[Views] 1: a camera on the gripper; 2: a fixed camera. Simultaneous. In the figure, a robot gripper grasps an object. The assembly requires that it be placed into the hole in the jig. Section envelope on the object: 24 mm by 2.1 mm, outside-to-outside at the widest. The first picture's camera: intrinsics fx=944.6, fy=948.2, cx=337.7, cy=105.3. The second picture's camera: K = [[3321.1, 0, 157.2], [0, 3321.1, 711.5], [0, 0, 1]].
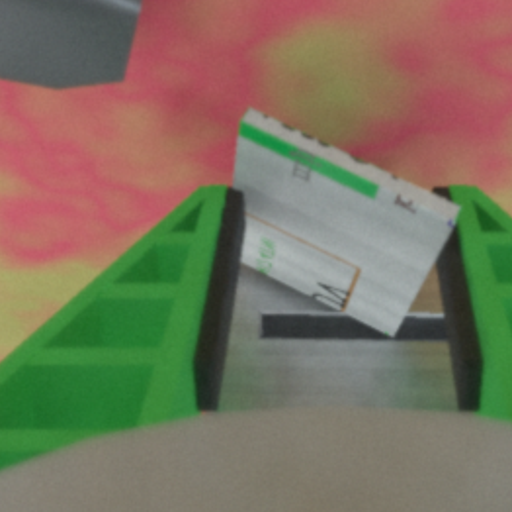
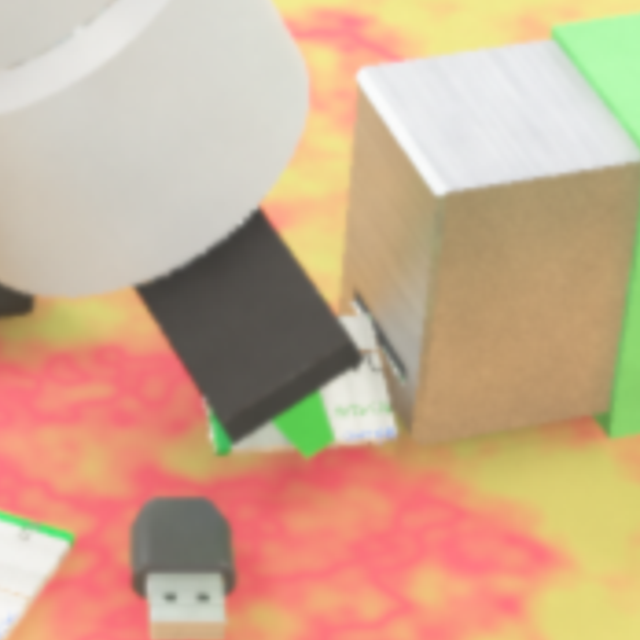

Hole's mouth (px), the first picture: [359, 326]
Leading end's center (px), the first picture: [311, 288]
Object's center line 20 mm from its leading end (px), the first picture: [333, 217]
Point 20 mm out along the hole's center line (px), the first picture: [370, 254]
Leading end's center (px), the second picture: [382, 377]
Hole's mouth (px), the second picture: [378, 335]
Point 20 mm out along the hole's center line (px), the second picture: [270, 353]
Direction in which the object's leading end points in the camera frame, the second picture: [0.98, -0.10, 0.20]
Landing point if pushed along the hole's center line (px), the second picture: [389, 376]
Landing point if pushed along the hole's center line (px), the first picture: [311, 293]

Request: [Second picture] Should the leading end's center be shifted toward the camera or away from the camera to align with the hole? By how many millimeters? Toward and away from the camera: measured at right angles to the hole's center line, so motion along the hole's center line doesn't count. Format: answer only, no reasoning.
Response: Away, 2.1 mm

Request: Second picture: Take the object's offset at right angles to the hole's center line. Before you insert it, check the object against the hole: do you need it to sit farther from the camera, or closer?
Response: Farther

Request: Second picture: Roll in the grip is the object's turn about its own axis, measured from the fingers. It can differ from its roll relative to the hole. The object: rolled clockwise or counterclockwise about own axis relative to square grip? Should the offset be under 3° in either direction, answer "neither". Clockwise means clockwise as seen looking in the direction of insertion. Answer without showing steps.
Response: Clockwise

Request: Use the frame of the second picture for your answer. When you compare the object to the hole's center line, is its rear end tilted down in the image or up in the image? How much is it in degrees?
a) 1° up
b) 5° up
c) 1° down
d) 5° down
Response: b

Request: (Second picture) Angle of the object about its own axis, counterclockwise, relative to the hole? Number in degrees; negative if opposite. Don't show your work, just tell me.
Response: -24
